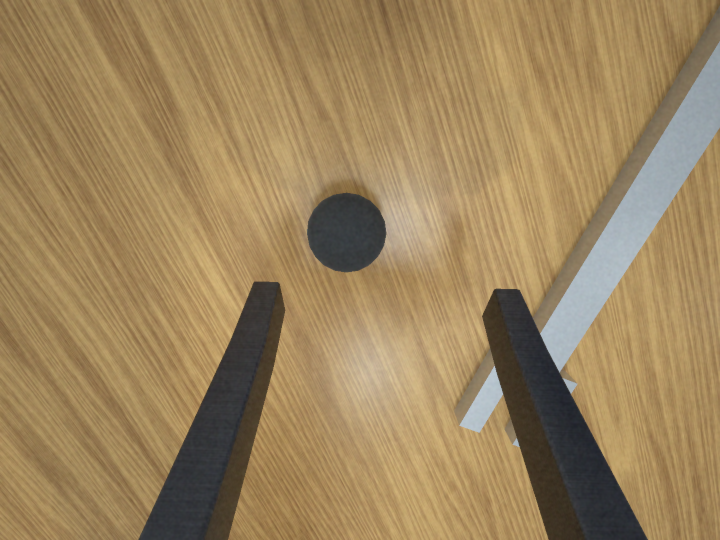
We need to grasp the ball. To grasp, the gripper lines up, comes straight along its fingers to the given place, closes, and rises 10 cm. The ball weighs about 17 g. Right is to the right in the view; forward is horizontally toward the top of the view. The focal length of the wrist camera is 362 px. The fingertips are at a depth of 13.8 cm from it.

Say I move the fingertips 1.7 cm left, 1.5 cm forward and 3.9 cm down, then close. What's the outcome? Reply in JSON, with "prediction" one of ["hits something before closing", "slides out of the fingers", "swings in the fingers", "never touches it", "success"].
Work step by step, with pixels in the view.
Open fingertips: (262, 237) and (427, 242)
Their height above the table: 2.3 cm
Way in: clear.
The fingers overlap it by 1.4 cm from their tips.
Width at the pads: 3.5 cm
Once gripped, the pads press on it about 15° from head-on.
Weight: about 17 g
Center of mass: (346, 232)
The pads can hold that.
Answer: {"prediction": "success"}

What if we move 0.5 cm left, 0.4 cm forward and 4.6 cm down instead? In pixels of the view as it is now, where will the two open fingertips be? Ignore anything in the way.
(291, 256) and (447, 261)

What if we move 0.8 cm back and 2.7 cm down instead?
(296, 293) and (466, 298)
